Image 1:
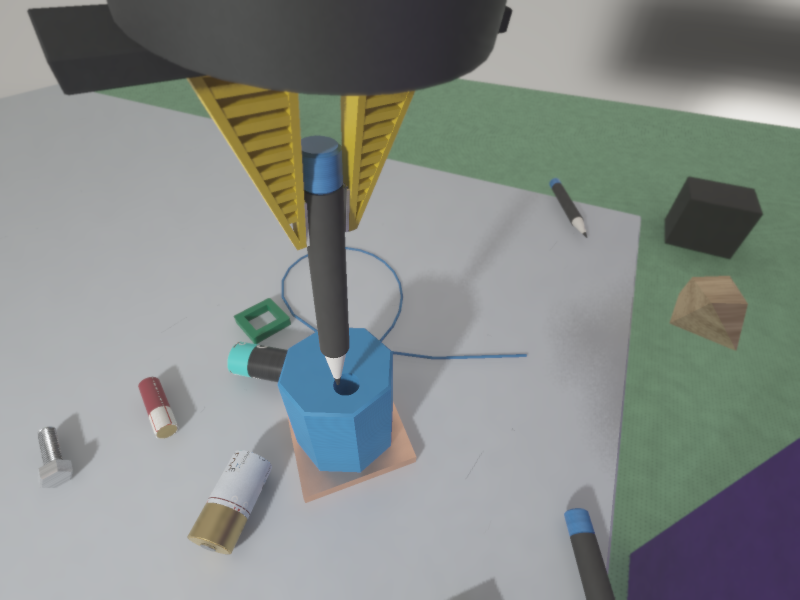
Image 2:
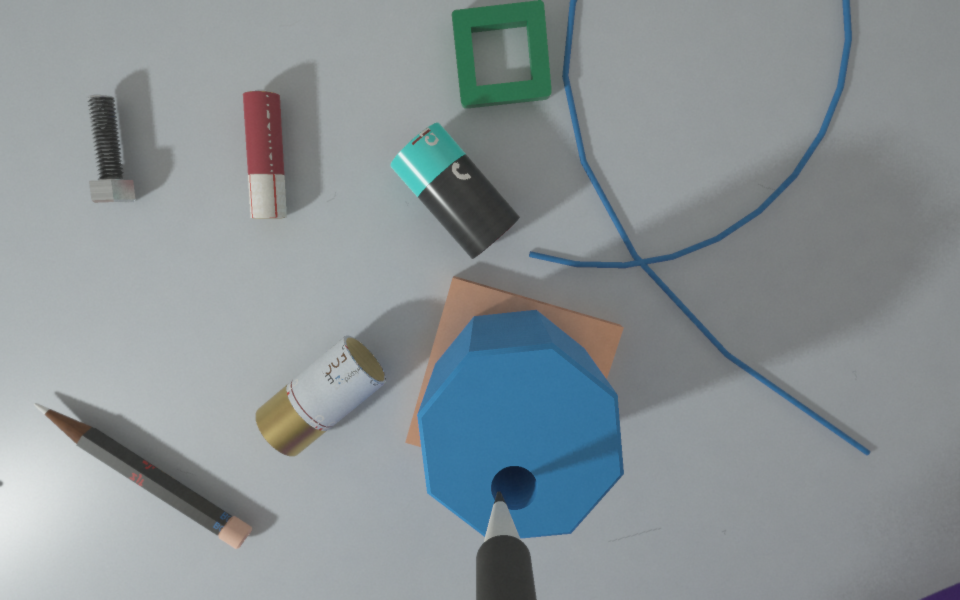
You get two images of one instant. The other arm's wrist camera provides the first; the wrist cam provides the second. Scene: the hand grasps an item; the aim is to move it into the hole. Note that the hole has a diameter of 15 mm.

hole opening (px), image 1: (346, 384)
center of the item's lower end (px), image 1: (338, 384)
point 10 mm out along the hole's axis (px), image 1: (345, 373)
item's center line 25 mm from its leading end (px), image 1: (335, 357)
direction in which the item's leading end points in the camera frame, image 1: [-0.07, 0.69, 0.72]
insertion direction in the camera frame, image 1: [-0.01, 0.73, 0.69]
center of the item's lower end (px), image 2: (499, 493)
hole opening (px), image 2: (514, 488)
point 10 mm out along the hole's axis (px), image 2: (515, 502)
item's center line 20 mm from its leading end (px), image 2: (501, 529)
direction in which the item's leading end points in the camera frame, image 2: [0.00, -0.20, 0.98]
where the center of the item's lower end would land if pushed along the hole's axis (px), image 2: (498, 487)
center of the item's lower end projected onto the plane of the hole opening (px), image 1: (338, 388)
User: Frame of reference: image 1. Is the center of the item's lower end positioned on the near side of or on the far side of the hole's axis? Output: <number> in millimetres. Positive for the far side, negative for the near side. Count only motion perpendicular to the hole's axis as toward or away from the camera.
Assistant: -1.9
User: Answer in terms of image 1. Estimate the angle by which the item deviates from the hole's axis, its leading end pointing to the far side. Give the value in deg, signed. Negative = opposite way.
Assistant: 3
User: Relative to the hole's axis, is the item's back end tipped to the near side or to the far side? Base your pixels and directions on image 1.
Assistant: near side
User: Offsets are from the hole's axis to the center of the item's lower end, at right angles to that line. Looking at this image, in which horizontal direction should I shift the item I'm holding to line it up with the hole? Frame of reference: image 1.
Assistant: To the right.
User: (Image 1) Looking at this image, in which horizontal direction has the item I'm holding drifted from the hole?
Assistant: To the left.
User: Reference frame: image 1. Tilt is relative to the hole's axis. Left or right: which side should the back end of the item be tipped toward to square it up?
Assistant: Left
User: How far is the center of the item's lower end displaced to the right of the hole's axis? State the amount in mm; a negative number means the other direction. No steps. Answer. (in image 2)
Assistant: -5.0
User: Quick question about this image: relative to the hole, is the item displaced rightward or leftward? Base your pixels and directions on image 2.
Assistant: It's displaced leftward.
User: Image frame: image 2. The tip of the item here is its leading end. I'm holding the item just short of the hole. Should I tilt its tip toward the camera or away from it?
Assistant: Away from the camera.
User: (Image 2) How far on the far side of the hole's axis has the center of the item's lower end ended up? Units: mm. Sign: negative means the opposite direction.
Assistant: -0.5
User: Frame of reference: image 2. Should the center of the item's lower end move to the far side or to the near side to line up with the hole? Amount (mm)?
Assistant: 0.5 mm to the far side
